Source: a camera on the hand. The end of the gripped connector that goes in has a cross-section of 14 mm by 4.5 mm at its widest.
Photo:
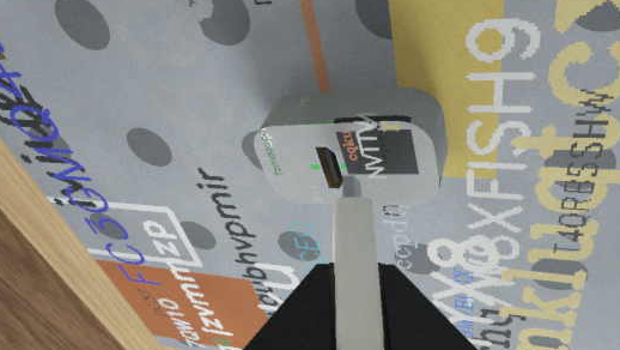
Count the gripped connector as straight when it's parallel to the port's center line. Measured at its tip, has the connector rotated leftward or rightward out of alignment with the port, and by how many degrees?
Leftward, 17°

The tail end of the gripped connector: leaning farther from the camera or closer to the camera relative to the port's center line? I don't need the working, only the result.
closer

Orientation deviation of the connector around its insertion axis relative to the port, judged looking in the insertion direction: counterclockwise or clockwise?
clockwise

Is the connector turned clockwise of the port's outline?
Yes.

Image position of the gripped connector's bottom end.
(350, 194)

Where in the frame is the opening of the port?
(330, 168)

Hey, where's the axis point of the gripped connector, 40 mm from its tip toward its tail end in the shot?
(356, 330)

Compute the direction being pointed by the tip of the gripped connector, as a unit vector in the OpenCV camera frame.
[0.00, -0.77, 0.63]

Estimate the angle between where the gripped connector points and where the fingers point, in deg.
0 degrees

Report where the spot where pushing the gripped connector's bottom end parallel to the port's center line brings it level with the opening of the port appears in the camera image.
(358, 175)

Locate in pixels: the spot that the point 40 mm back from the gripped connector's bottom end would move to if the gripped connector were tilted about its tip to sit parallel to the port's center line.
(301, 323)
